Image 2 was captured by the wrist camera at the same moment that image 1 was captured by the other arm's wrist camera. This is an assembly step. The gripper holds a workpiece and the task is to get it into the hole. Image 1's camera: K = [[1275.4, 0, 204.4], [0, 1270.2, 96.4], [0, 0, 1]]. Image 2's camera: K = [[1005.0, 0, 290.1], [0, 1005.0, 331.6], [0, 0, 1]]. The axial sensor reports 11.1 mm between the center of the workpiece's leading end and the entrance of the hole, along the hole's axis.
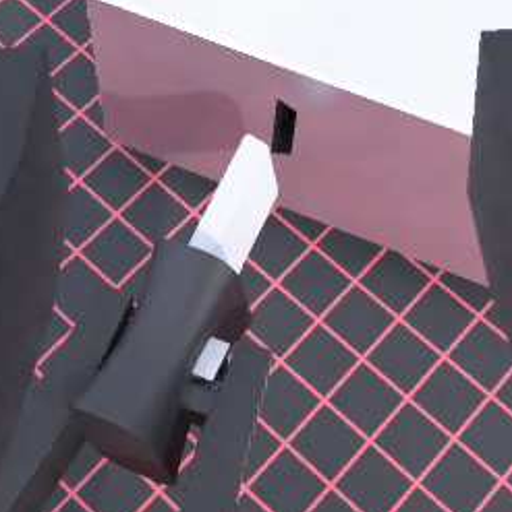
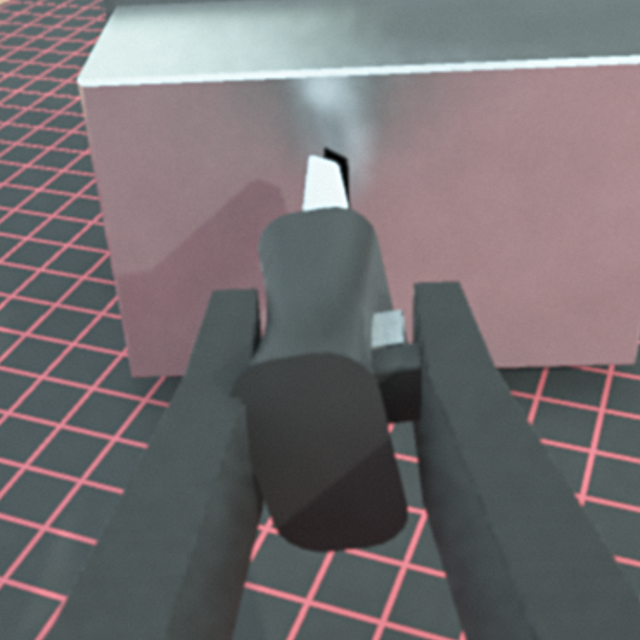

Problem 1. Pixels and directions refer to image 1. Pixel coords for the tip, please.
(263, 166)

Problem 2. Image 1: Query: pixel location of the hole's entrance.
(283, 130)

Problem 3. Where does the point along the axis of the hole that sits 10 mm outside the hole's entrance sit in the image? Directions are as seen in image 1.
(265, 171)

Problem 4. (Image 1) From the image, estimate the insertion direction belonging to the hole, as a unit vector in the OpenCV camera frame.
[0.39, -0.81, 0.44]

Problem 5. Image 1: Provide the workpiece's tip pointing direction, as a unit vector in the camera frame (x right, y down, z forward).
[0.43, -0.79, 0.44]

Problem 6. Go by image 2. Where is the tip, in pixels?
(337, 214)

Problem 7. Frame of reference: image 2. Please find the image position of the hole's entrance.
(337, 207)

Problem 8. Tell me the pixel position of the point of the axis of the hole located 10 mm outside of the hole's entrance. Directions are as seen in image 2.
(338, 236)

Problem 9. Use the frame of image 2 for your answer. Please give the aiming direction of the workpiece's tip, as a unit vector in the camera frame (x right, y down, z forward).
[0.07, -0.58, 0.82]

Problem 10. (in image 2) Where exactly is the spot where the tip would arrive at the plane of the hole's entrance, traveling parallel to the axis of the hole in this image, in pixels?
(336, 183)

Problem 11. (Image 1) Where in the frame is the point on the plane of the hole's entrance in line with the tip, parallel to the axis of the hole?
(285, 119)

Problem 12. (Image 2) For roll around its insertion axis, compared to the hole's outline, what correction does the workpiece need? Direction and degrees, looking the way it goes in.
Clockwise 10.7°

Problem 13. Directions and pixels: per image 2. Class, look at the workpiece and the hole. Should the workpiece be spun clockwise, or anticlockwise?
clockwise

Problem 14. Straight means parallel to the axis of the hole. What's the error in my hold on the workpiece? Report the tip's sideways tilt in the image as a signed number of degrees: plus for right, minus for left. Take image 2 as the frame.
2.2°

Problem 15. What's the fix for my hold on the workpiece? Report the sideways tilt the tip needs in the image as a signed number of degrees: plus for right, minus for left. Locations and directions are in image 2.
-2.2°

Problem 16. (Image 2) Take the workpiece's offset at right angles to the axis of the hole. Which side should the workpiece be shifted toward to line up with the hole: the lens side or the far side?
the far side

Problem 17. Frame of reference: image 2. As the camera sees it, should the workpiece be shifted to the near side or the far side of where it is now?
the far side

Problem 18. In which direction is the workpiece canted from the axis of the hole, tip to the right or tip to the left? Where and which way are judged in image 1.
Right

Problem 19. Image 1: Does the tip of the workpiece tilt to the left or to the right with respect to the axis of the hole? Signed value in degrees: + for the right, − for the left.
2.2
